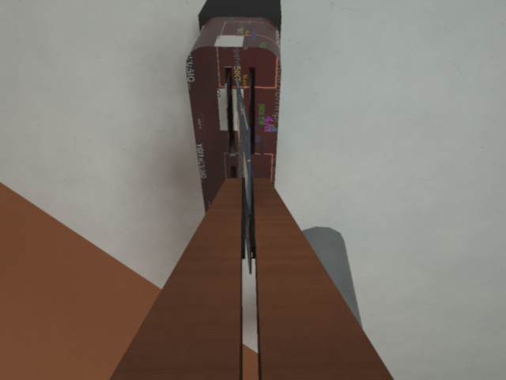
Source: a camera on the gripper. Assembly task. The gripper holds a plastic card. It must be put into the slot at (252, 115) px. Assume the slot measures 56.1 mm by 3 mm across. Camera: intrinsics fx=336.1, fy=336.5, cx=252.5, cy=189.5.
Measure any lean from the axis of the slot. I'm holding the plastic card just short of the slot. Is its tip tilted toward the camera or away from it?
Away from the camera.

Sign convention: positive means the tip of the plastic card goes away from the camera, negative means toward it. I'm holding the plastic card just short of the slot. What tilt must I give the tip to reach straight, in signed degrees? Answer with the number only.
-15.0

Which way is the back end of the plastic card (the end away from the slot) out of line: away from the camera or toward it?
Toward it

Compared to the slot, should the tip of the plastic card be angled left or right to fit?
Right.

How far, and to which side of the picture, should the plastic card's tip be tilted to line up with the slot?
5.4° to the right

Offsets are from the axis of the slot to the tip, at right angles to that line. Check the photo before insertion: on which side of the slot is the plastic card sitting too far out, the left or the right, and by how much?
The left, 7 mm

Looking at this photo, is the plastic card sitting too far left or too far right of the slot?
It's sitting too far left.
